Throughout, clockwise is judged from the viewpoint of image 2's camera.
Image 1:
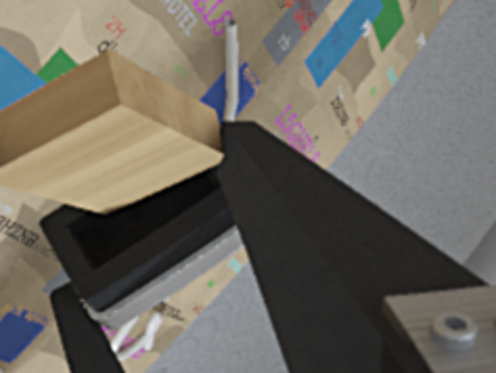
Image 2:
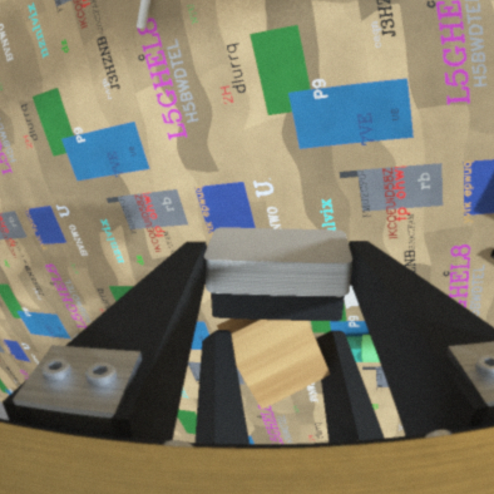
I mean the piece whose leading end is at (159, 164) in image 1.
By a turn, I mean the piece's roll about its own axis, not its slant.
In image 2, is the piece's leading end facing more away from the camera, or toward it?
Toward
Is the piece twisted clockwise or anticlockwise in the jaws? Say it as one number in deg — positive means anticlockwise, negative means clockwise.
-14
